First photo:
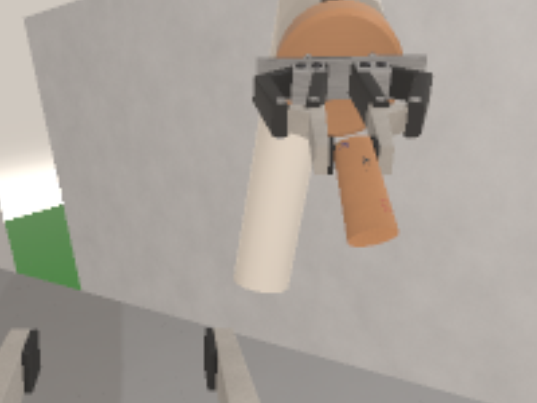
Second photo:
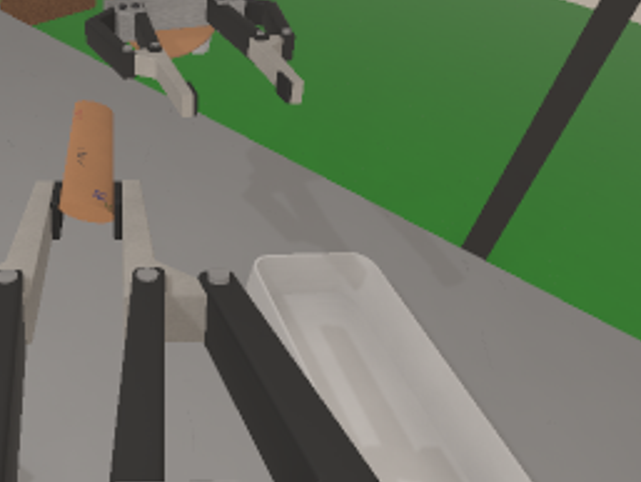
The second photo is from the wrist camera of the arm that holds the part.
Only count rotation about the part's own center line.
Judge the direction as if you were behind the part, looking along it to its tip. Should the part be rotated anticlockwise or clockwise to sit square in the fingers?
anticlockwise
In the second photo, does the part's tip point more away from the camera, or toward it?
away
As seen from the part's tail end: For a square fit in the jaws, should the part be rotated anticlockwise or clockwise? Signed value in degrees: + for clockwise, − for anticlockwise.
-16
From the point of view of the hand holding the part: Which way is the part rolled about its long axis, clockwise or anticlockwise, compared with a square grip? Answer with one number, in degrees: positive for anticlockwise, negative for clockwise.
-16
